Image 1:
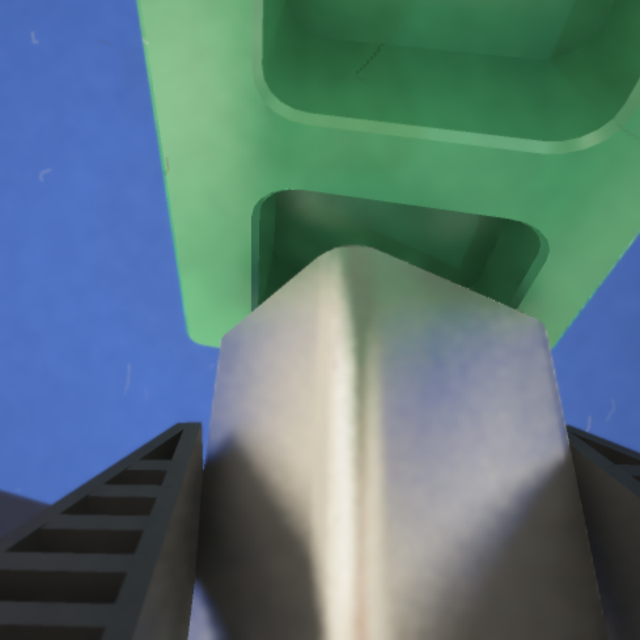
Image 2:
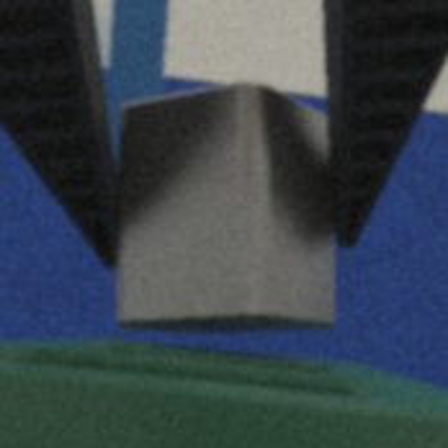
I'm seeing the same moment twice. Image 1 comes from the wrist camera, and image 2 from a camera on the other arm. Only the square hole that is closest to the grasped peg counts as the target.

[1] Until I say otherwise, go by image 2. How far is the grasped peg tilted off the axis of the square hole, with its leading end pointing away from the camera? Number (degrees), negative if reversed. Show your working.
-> If it were straight, the grasped peg would be seen about 90° from end-on
It's seen about 93° from end-on
Its tail end leans 93 - 90 = 3° away from the camera, so its leading end points towards the camera
Answer: -3
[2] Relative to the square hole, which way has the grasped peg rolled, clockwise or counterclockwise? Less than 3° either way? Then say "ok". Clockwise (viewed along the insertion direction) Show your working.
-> Across its leading end, its midline runs from x=161, y=330 to x=300, y=324
Matched to the square hole, that would run from x=146, y=328 to x=309, y=327
So it's rolled about 30° clockwise
Answer: Clockwise
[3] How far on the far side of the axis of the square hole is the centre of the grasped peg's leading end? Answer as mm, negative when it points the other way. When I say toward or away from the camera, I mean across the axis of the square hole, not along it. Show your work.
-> Image 2: leading end at x=228, y=327, square hole at x=224, y=352
Image 1: leading end at x=371, y=333, square hole at x=378, y=292
Let g be the gap along the axis, d the offset away from image 2's camera, and s the offset to the right in image 2
s ≈ 0.2 mm
In image 2 it looks 5.4 mm out along the axis: 1.0 g + 0.02 d = 5.4
In image 1 it looks 6.5 mm out along the axis: 0.81 g + 0.59 d - 0.03 s = 6.5
Solving: g = 5.3 mm, d = 3.7 mm
Answer: 3.7
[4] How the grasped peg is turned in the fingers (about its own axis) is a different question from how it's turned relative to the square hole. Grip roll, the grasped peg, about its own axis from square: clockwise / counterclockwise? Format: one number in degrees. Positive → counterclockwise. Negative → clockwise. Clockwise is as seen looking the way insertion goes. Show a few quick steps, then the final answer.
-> Across its leading end, its midline runs from x=161, y=330 to x=300, y=324
Square in the fingers, that would run from x=146, y=328 to x=309, y=327
So it's rolled about 31° clockwise
Answer: -31
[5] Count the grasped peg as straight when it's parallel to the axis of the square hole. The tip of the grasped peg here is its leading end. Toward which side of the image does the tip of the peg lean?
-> Right
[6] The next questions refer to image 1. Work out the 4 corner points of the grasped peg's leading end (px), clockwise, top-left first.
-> x=219, y=341, x=346, y=235, x=550, y=324, x=388, y=398
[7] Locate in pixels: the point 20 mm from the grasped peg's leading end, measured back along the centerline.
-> x=374, y=458
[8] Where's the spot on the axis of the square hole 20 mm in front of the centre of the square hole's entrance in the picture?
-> x=366, y=407
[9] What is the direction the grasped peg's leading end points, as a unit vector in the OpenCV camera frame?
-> [0.11, -0.82, 0.56]
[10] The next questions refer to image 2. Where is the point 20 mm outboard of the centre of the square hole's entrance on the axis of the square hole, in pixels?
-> x=234, y=260
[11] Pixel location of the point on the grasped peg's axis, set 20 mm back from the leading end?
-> x=227, y=238
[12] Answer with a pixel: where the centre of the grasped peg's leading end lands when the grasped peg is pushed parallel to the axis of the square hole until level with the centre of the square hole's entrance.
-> x=225, y=351
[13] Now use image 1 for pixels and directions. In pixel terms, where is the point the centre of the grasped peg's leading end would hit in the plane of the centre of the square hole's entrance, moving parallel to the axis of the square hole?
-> x=374, y=306
